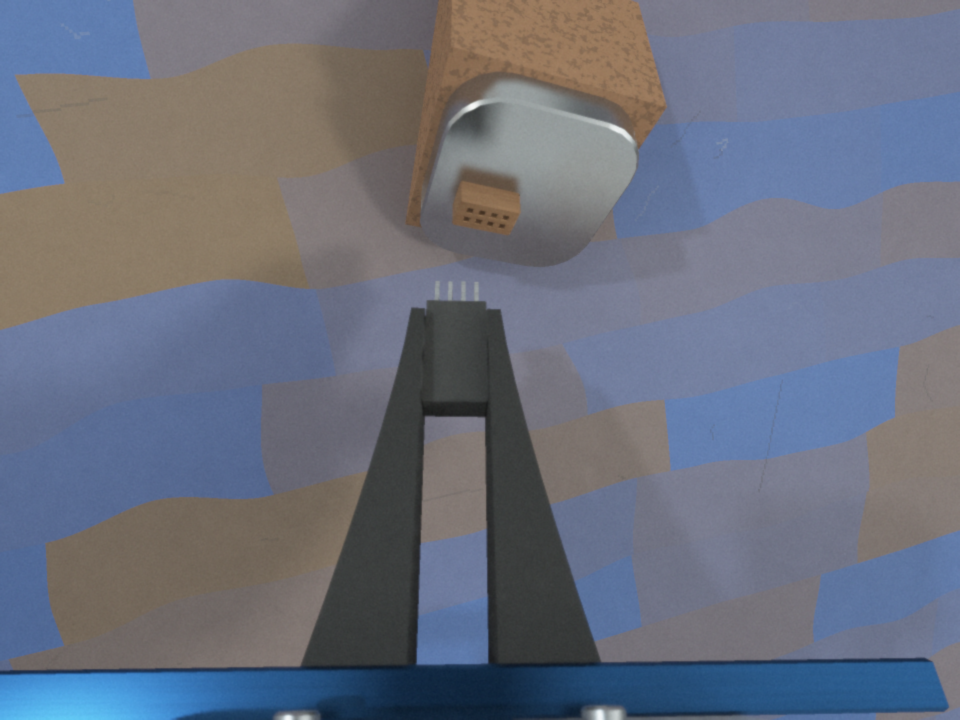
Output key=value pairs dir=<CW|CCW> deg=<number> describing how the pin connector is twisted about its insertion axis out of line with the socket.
dir=CCW deg=14
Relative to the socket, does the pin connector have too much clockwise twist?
No.
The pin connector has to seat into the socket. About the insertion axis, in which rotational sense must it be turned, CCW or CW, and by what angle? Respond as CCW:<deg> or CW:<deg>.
CW:14
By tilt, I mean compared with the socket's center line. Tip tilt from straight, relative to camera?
4° away from the camera.
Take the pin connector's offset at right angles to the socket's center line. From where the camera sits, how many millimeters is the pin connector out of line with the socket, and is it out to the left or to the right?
6.0 mm, to the left
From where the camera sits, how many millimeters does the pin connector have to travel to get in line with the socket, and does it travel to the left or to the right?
6.0 mm, to the right
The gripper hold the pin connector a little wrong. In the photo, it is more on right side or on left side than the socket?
Left side
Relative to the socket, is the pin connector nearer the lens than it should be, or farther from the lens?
Farther
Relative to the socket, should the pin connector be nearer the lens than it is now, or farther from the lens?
Nearer
